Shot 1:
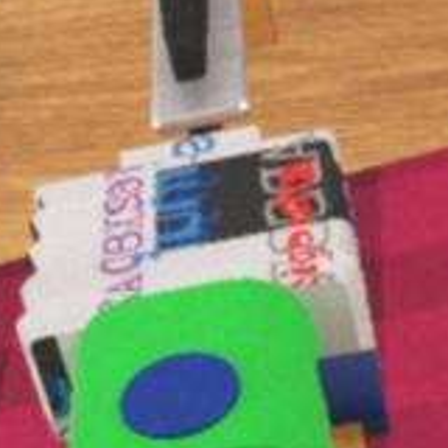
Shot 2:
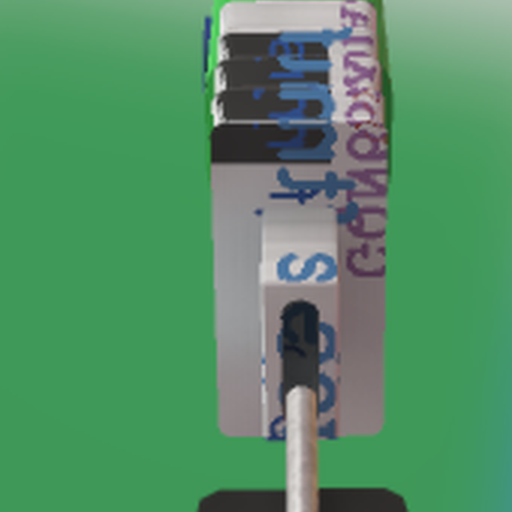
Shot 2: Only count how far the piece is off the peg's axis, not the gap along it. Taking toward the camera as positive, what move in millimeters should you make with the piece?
-1.1 mm
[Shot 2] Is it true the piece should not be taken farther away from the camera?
No
